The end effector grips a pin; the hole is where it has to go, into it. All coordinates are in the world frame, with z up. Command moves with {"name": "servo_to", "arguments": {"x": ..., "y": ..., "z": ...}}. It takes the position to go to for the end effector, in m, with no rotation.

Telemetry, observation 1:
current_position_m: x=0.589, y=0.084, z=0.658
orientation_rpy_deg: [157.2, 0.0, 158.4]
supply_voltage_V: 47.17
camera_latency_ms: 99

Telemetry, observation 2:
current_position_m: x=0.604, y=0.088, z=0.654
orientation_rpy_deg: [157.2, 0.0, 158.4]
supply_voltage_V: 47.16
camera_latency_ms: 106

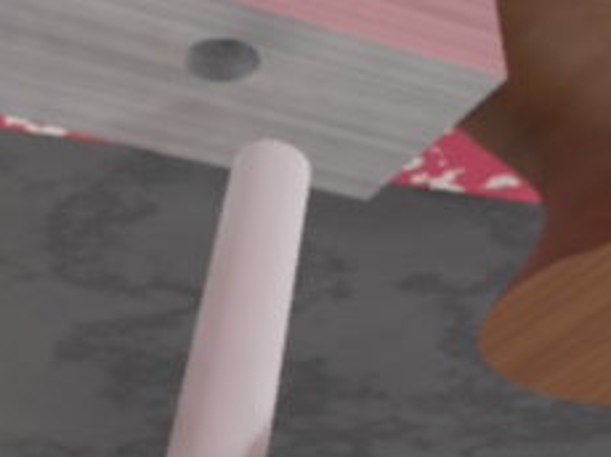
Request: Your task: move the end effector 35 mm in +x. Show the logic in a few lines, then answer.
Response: Now at x=0.604, y=0.088, z=0.654
Move by x=0.035, y=0.000, z=0.000
x: 0.604 + 0.035 = 0.639
y: 0.088 + 0.000 = 0.088
z: 0.654 + 0.000 = 0.654
So: {"name": "servo_to", "arguments": {"x": 0.639, "y": 0.088, "z": 0.654}}
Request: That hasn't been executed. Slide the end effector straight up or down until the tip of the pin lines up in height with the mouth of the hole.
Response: {"name": "servo_to", "arguments": {"x": 0.604, "y": 0.088, "z": 0.644}}
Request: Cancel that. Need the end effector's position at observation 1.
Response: x=0.589, y=0.084, z=0.658
